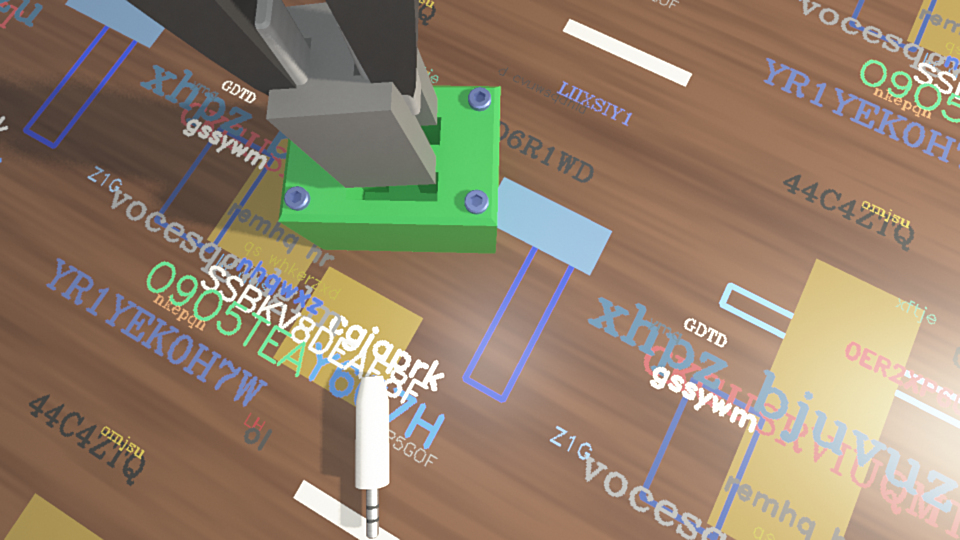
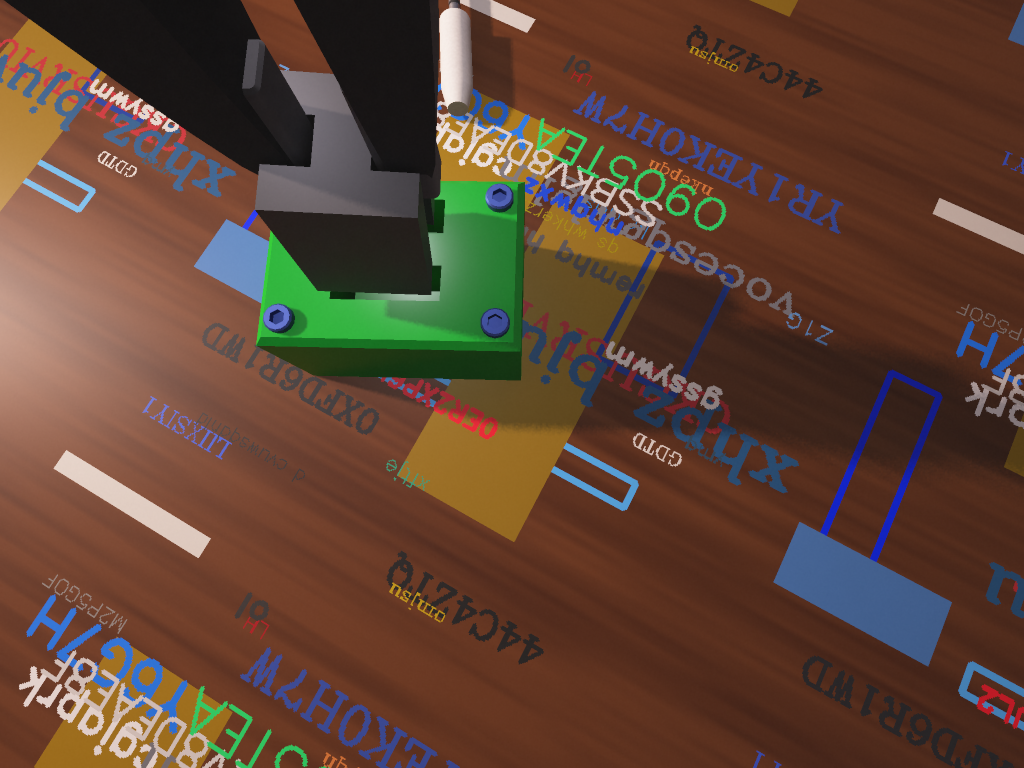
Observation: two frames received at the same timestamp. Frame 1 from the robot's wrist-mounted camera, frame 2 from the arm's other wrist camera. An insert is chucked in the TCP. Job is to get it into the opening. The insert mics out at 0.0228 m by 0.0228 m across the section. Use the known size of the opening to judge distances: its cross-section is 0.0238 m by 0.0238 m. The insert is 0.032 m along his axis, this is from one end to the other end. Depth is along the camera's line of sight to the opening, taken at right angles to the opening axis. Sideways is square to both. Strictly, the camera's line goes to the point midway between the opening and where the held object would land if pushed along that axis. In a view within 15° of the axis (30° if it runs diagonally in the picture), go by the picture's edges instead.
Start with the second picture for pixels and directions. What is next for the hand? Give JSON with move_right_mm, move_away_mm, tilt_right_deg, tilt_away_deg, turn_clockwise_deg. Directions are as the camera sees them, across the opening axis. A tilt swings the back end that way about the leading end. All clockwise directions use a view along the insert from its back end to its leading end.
{"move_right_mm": 1.1, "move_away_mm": 0.6, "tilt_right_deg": -5, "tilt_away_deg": 4, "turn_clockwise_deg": 1}
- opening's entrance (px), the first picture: [394, 157]
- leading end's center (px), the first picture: [391, 143]
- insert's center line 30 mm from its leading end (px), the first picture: [337, 64]
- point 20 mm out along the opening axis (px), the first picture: [374, 116]
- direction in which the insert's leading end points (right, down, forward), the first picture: [0.13, 0.19, 0.97]
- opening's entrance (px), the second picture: [388, 248]
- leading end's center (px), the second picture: [377, 241]
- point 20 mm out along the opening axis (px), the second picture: [360, 199]
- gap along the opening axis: 5.8 mm
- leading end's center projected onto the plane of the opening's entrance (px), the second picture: [385, 253]
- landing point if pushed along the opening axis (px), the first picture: [396, 153]
